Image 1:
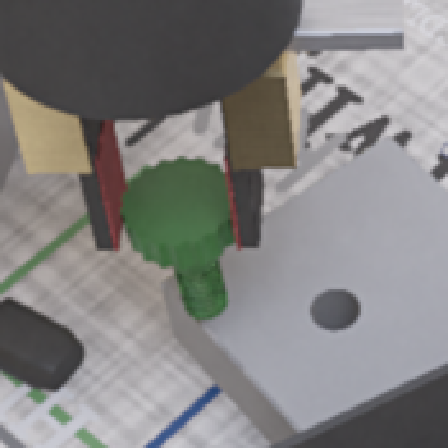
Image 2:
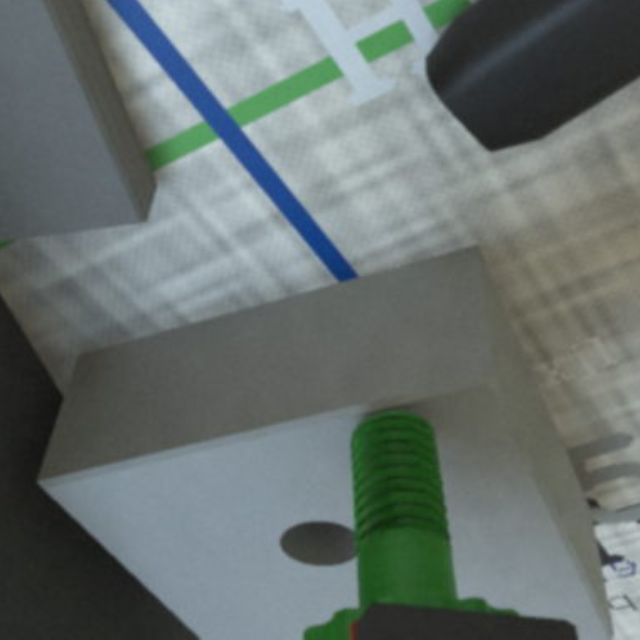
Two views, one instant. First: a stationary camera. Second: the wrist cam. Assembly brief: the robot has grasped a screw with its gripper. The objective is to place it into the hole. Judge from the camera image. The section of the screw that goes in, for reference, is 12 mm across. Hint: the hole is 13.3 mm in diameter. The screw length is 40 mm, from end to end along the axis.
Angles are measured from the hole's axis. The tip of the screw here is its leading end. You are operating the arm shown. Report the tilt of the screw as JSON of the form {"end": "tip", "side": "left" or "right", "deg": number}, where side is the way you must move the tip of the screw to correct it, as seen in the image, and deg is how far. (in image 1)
{"end": "tip", "side": "left", "deg": 2}
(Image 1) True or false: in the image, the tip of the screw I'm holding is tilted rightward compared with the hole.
True
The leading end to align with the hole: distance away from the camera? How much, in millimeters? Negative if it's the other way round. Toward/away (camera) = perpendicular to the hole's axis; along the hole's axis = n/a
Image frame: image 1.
-6.6
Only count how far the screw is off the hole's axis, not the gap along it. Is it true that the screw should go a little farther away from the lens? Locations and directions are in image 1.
No
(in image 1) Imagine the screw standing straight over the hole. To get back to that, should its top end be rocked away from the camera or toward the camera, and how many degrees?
Toward the camera, 4 degrees.
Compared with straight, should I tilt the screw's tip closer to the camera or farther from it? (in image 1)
Farther from the camera.
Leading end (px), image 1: [206, 303]
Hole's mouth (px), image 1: [335, 309]
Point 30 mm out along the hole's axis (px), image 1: [327, 240]
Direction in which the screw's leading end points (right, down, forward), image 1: [0.08, 0.61, 0.79]
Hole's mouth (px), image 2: [321, 544]
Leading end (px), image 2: [392, 437]
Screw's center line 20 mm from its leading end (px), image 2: [405, 569]
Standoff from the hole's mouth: 2.4 mm
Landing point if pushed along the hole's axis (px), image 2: [392, 422]
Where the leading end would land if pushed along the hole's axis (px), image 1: [207, 309]
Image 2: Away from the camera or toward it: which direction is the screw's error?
Toward the camera.
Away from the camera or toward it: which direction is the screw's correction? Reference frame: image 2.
Away from the camera.
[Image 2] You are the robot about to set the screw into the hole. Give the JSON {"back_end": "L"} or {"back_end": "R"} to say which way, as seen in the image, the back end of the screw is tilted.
{"back_end": "R"}
